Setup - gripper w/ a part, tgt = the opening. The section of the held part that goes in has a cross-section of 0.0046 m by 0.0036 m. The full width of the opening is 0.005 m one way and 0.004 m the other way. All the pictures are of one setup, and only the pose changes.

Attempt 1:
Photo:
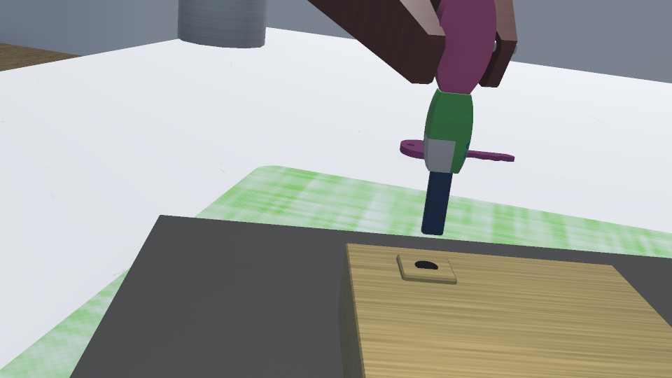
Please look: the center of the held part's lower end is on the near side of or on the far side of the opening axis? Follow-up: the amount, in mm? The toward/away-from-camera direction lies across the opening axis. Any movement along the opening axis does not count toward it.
0 mm

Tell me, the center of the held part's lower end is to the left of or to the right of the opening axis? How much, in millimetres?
0 mm

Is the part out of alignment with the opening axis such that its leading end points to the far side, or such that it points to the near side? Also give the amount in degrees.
0°

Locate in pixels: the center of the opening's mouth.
[426, 265]

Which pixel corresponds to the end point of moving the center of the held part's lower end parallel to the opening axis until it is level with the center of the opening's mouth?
[426, 265]

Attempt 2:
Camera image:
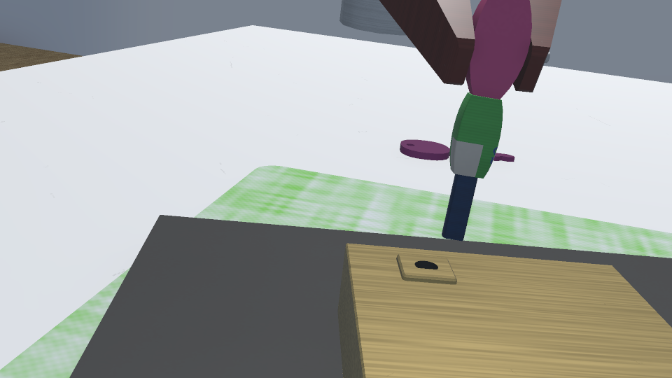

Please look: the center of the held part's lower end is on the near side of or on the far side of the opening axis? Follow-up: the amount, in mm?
0 mm

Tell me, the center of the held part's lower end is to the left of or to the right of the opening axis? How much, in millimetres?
4 mm right

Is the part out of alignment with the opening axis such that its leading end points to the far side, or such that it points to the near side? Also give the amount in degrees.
4° to the near side

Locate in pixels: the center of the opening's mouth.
[426, 265]

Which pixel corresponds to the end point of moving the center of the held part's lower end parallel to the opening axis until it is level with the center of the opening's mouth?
[446, 269]

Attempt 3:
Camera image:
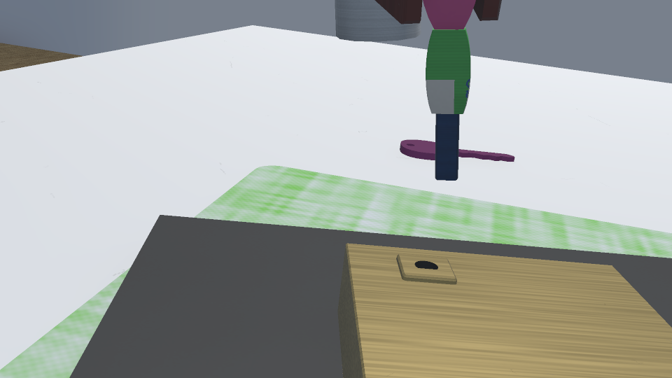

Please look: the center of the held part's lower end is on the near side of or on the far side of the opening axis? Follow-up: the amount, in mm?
0 mm

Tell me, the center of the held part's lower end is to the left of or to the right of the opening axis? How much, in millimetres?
1 mm right

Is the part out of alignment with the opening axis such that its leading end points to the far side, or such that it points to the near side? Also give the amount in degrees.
3° to the far side

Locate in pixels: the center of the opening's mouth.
[426, 265]

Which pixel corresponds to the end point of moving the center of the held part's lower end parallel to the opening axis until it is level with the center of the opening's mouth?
[431, 267]

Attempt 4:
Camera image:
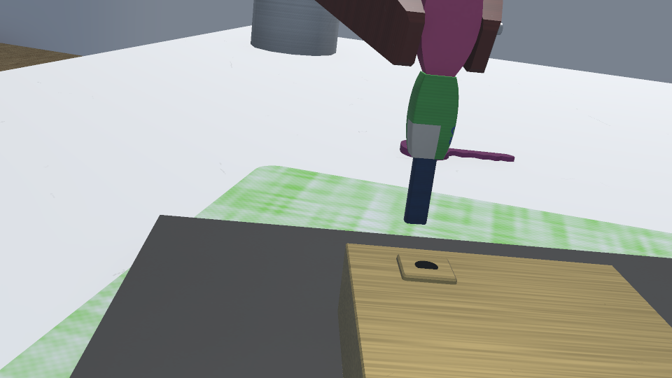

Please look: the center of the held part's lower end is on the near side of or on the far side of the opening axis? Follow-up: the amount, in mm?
5 mm to the near side

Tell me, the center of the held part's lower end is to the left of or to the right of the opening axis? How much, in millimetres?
4 mm left

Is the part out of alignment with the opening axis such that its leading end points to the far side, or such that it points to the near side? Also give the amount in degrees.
0°

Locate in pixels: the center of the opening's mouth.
[426, 265]

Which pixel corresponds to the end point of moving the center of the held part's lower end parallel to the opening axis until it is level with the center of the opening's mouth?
[407, 273]

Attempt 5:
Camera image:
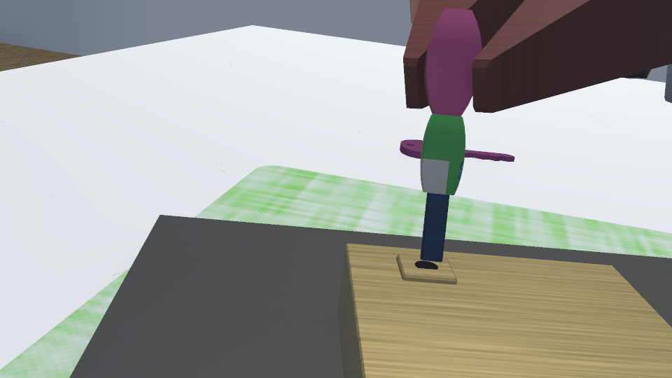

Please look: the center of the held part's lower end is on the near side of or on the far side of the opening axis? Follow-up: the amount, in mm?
3 mm to the near side

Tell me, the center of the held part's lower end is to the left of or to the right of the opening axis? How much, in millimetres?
1 mm right

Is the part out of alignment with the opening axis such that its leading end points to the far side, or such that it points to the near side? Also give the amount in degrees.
16° to the near side

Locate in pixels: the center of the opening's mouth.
[426, 265]

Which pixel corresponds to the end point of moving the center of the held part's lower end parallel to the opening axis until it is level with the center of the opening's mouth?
[429, 273]

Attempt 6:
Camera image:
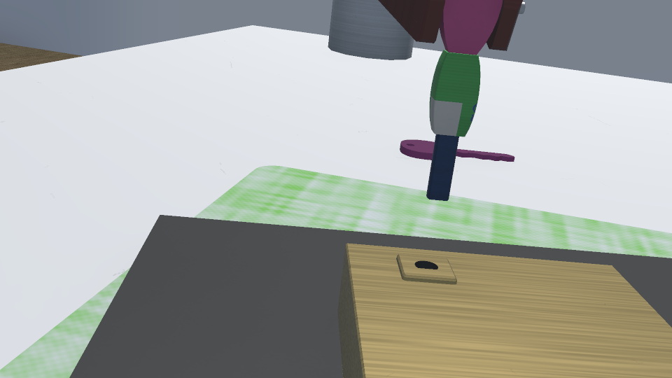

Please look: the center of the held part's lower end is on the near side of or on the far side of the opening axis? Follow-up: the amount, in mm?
0 mm

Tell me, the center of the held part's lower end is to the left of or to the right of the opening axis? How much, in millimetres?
0 mm

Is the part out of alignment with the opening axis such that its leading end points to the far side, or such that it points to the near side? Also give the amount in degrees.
0°

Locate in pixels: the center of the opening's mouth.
[426, 265]

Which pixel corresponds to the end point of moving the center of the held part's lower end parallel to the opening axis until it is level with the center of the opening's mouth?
[426, 265]

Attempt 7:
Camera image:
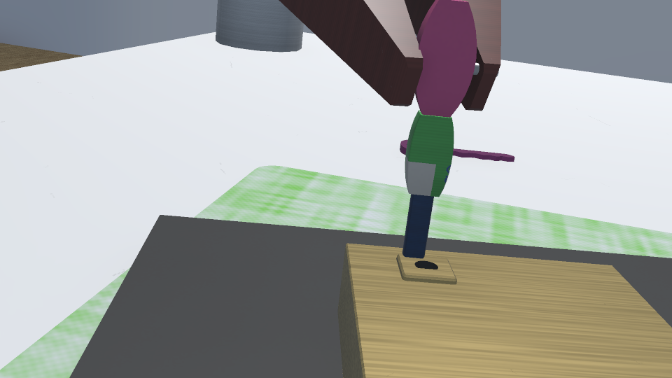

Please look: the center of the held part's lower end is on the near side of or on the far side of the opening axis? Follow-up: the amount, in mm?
4 mm to the near side

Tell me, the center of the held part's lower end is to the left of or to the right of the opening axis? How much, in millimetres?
3 mm left

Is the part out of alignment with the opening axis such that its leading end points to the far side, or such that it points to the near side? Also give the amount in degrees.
0°

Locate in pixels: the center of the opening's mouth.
[426, 265]

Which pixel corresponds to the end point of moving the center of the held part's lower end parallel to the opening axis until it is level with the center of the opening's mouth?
[410, 270]

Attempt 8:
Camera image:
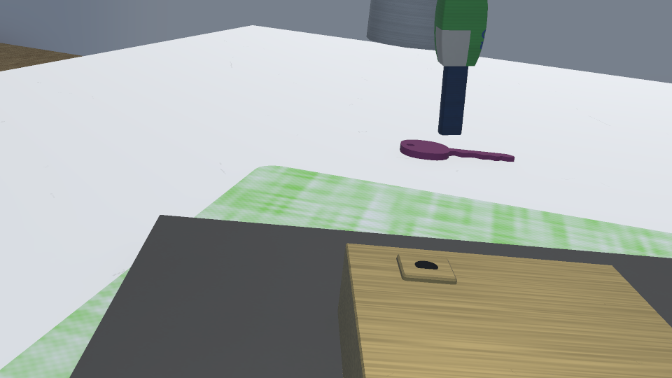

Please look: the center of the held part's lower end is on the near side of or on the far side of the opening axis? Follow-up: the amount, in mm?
1 mm to the near side

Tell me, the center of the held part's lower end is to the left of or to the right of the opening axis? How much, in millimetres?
0 mm

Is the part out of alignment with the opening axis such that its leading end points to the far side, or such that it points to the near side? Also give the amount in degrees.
5° to the far side

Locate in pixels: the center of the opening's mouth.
[426, 265]

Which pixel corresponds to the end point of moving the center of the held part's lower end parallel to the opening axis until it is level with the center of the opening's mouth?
[427, 268]
